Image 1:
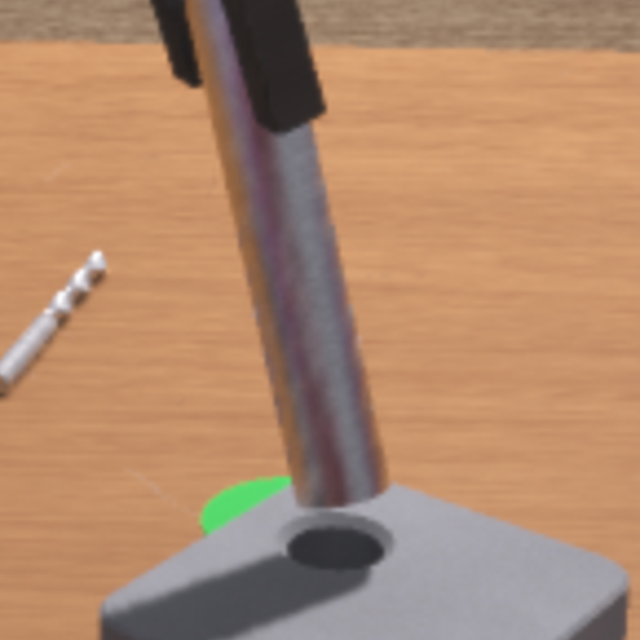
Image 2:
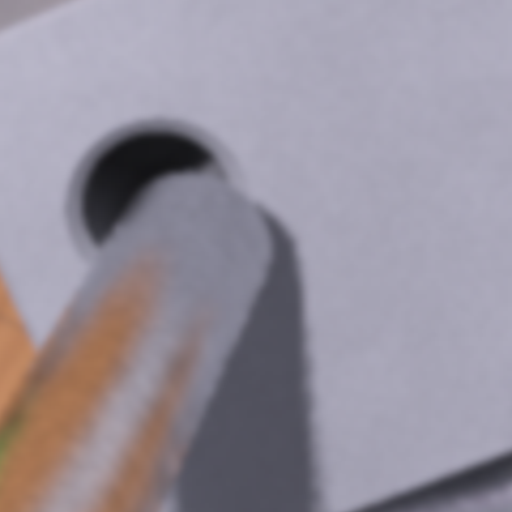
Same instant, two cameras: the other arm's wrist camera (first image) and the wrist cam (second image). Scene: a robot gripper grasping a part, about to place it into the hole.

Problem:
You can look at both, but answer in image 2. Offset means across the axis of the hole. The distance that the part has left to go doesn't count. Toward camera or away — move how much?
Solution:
1 mm toward the camera.
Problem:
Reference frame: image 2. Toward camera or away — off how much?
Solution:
1 mm away from the camera.
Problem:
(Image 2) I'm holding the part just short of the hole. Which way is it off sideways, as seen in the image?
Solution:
Right.
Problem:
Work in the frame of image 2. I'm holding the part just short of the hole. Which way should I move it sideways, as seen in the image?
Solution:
Left.
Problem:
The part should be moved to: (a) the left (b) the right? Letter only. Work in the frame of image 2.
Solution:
a
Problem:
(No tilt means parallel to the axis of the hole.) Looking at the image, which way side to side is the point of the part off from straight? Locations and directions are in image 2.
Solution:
Right
